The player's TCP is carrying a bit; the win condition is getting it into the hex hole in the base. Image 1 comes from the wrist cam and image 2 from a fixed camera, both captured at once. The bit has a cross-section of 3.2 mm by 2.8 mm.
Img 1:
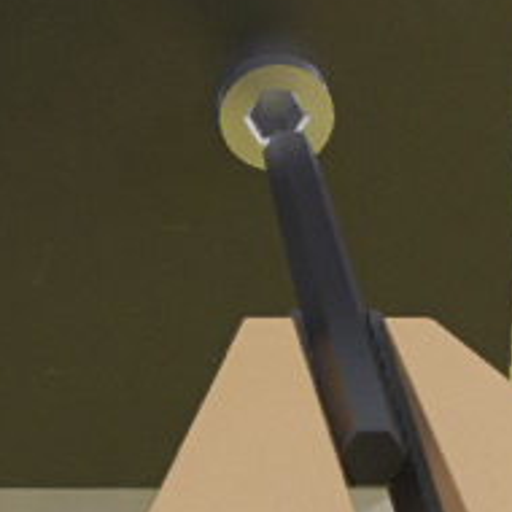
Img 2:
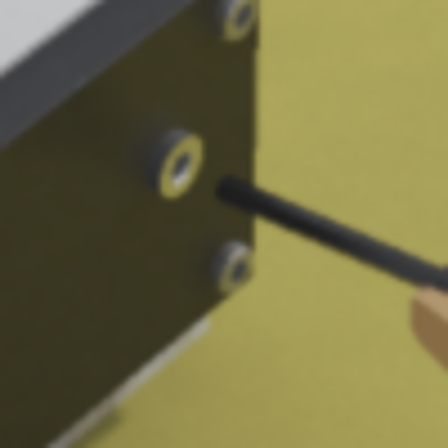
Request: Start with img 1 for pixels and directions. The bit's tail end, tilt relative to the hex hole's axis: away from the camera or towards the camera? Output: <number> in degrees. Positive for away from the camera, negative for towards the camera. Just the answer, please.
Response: -6
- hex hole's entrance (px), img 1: (277, 117)
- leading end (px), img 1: (288, 152)
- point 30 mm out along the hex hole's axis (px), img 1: (339, 343)
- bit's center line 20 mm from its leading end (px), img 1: (319, 265)
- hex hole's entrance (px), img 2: (181, 167)
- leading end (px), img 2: (223, 187)
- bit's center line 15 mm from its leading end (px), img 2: (332, 235)
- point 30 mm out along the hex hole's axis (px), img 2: (408, 282)
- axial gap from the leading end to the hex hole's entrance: 5.5 mm
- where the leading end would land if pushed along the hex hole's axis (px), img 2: (182, 166)
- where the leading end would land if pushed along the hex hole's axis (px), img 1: (278, 117)
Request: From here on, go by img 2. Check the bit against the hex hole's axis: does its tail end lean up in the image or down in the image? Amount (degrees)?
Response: 3° up
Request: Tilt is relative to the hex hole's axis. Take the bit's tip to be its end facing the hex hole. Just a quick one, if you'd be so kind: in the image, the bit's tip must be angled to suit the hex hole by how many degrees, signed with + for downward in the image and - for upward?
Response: -3°
